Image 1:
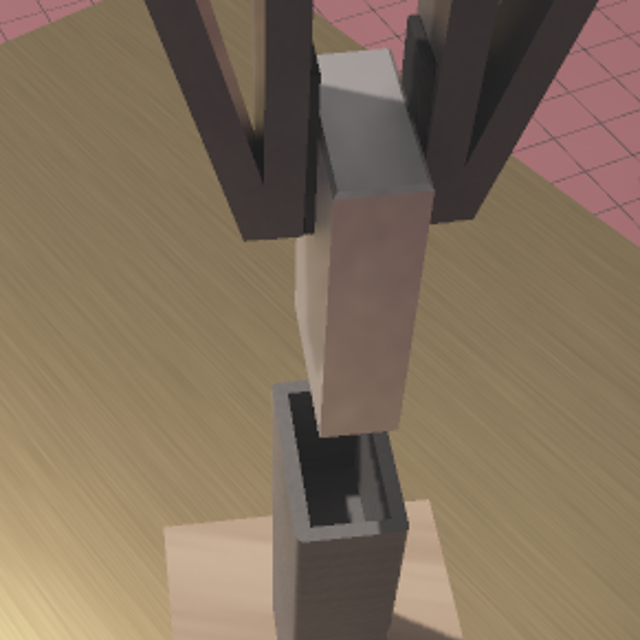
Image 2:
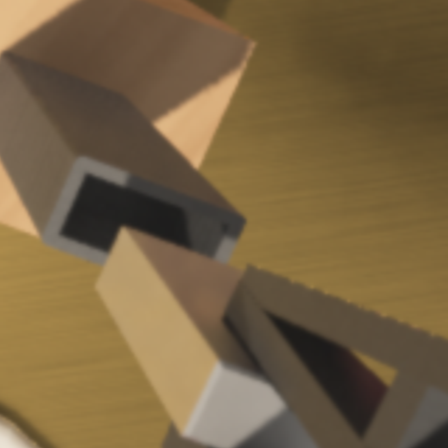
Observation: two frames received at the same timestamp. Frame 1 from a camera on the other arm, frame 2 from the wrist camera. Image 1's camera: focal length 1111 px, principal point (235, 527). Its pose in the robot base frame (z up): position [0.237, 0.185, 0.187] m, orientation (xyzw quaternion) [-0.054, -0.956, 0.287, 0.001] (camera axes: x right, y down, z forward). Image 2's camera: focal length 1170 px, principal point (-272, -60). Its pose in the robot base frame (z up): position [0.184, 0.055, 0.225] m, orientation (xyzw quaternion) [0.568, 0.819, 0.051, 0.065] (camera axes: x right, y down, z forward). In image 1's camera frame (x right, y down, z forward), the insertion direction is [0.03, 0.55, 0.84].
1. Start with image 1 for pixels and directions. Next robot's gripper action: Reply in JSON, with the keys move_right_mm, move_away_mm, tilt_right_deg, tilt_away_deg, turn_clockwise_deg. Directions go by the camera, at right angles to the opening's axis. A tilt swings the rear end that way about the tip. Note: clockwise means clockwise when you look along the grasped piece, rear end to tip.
{"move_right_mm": 0.0, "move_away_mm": 0.0, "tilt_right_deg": 0, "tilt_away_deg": 0, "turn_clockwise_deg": 0}
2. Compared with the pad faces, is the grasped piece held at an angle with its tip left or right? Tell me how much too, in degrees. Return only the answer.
0.0°
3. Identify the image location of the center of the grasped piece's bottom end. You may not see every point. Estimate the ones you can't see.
(344, 367)
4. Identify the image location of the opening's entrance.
(337, 453)
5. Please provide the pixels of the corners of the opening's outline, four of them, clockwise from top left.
(287, 393), (362, 385), (391, 519), (310, 527)
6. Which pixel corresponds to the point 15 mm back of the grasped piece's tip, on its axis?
(353, 250)
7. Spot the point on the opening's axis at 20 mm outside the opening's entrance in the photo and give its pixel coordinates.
(347, 322)
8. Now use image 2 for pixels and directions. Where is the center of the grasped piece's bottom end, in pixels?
(182, 282)
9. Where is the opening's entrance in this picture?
(143, 230)
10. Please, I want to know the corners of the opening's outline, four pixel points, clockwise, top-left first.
(86, 172), (229, 225), (200, 287), (58, 235)
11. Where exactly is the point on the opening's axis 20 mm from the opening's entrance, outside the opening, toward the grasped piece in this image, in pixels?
(203, 309)
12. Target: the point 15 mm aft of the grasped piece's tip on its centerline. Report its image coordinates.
(236, 353)
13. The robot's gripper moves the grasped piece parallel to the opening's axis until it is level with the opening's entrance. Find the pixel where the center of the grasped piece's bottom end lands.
(143, 230)
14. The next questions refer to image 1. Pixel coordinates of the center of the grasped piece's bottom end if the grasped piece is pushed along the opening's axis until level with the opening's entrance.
(337, 453)
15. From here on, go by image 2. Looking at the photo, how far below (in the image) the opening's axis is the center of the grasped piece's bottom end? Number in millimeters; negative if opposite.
0.0
